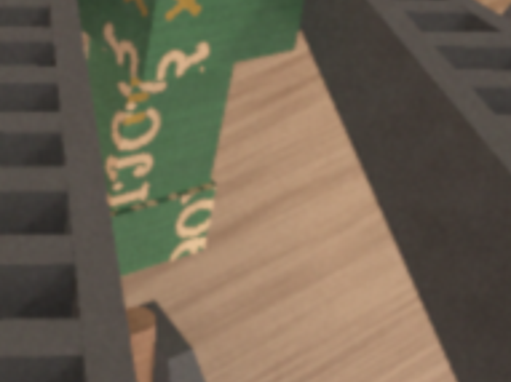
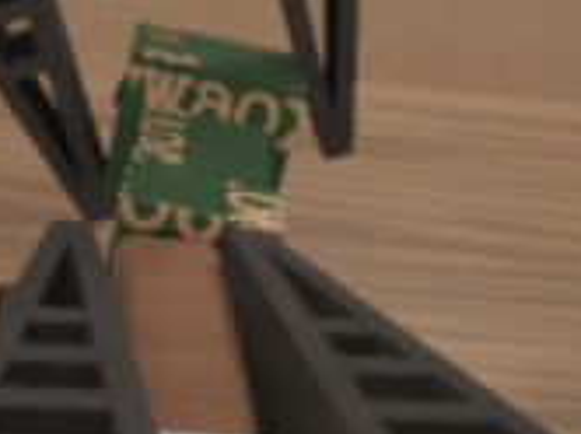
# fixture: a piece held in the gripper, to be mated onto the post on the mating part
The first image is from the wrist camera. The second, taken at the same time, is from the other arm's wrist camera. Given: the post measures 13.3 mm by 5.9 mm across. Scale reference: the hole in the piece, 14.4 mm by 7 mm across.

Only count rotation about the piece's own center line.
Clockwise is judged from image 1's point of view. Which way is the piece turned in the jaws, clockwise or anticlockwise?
anticlockwise
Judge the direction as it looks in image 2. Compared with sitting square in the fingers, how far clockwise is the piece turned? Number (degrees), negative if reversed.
28.1
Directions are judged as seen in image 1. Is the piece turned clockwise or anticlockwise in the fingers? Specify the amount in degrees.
28.1° anticlockwise
